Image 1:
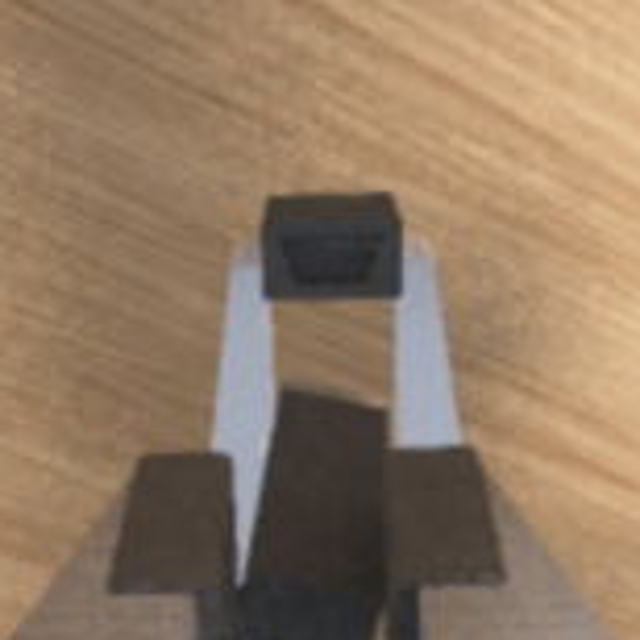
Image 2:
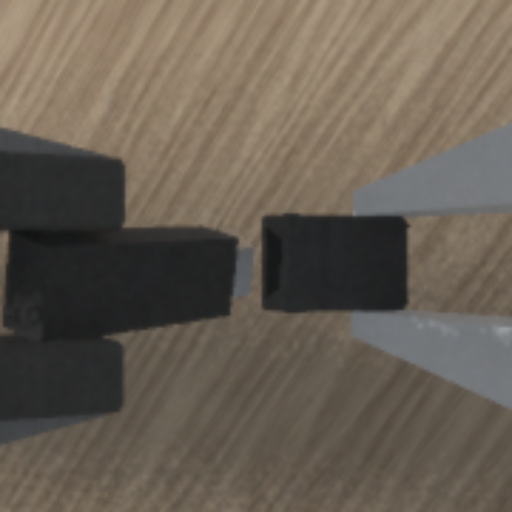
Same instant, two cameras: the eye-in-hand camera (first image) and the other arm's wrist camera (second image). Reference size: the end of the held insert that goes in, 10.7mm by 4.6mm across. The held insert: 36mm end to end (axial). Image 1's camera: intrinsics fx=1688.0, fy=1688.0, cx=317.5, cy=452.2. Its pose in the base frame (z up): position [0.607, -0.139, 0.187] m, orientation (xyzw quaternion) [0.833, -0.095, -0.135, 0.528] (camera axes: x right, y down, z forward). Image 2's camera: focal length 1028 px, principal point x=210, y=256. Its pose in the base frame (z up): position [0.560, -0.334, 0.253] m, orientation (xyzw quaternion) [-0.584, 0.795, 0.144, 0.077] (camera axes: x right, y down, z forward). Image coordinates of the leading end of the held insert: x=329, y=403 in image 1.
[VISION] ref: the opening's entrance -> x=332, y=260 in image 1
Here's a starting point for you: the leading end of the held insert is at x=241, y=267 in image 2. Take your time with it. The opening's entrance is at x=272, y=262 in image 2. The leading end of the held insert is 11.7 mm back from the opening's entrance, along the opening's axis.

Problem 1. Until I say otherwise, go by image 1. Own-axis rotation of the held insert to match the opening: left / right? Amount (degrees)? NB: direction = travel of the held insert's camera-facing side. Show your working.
Across its leading end, its midline runs from x=284, y=394 to x=375, y=413
Matched to the opening, that would run from x=283, y=403 to x=376, y=403
So it's rolled about 14° right
Answer: 14 deg left
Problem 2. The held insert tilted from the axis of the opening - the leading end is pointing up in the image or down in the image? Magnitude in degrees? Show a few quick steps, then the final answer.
Leading end at x=329, y=403
30 mm back along its center line: x=311, y=579
If it were straight, that would be at x=331, y=487
The difference has a component of 97.7 px down in the image
At about 10.54 px/mm, that's 97.7 / 10.54 = 9.3 mm
Its back end leans asin(9.3 / 30) = 18° that way, so its leading end points up in the image
Answer: 18 deg up
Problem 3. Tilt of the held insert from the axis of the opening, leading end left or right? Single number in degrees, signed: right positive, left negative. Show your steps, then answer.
Leading end at x=329, y=403
30 mm back along its center line: x=311, y=579
If it were straight, that would be at x=331, y=487
The difference has a component of 20.2 px left
At about 11.12 px/mm, that's 20.2 / 11.12 = 1.8 mm
Its back end leans asin(1.8 / 30) = 3° that way, so its leading end points right
Answer: 3
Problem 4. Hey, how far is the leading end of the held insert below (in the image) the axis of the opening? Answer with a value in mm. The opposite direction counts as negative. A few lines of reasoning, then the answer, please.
Leading end at x=329, y=403, opening at x=332, y=260
Gap along the axis ≈ 11.7 mm
Pushed straight in, it lands at x=329, y=378
Its miss has a component of 117.8 px down in the image
Scale that way ≈ 8.82 px/mm
Offset = 117.8 / 8.82 = 13.4 mm
Answer: 13.4
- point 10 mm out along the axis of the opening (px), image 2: x=216, y=262
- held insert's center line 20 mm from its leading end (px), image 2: x=131, y=277
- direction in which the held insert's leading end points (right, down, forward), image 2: [0.75, -0.06, 0.66]
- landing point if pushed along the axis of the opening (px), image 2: x=312, y=267
